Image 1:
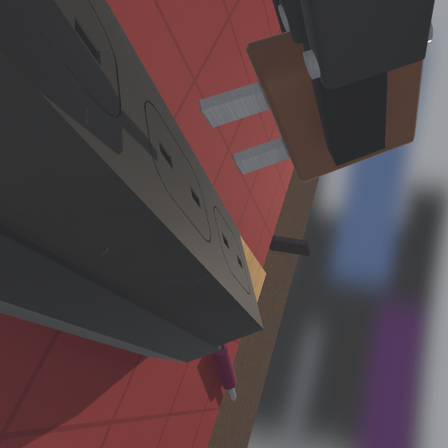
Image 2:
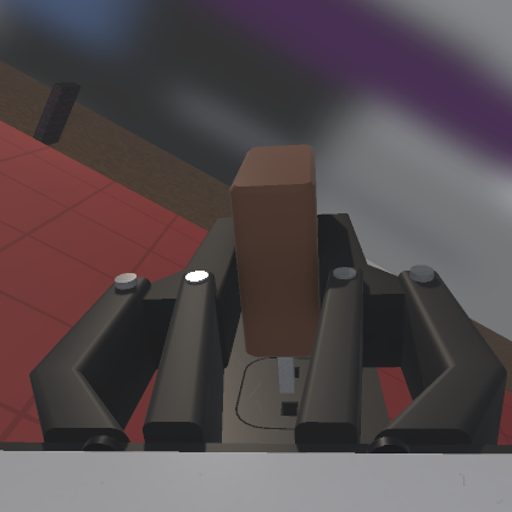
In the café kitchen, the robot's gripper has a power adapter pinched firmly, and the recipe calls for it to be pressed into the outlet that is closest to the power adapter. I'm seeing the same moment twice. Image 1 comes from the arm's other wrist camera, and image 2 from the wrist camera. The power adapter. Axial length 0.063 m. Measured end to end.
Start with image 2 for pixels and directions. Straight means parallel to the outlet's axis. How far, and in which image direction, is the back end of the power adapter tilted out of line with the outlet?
2.6° to the left

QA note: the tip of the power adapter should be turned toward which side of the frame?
Left

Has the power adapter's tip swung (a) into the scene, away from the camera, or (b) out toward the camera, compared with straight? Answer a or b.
a

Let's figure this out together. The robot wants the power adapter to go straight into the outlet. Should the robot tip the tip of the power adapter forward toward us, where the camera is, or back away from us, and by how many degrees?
Forward toward us, 6.7 degrees.

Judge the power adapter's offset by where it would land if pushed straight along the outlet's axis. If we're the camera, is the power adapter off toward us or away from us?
toward us

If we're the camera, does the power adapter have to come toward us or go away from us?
away from us
